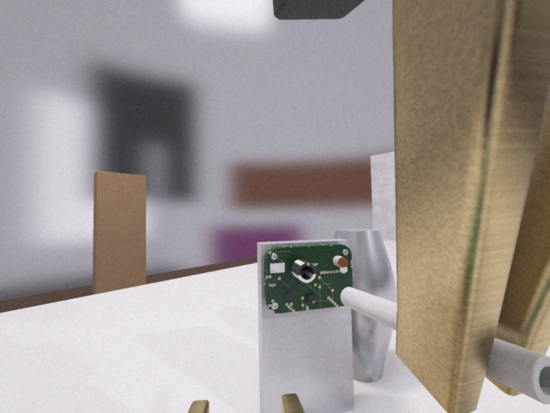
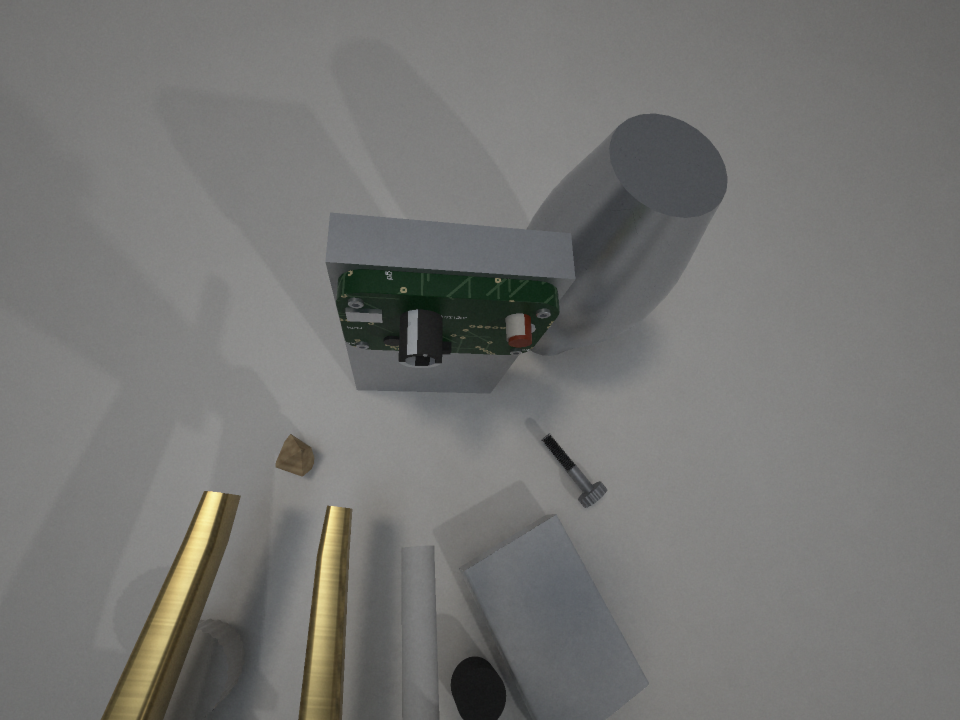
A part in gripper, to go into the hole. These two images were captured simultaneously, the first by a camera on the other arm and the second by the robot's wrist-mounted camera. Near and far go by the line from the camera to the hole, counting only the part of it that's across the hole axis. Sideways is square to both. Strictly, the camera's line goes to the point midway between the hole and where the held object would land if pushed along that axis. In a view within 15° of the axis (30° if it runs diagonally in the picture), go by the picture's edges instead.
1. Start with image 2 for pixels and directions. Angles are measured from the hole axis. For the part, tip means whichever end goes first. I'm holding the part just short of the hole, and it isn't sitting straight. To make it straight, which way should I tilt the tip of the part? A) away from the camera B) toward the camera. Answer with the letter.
B
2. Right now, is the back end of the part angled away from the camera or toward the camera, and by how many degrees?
Toward the camera, 3.9 degrees
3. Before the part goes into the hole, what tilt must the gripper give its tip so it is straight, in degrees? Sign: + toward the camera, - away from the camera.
+3.9°
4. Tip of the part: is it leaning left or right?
Left.
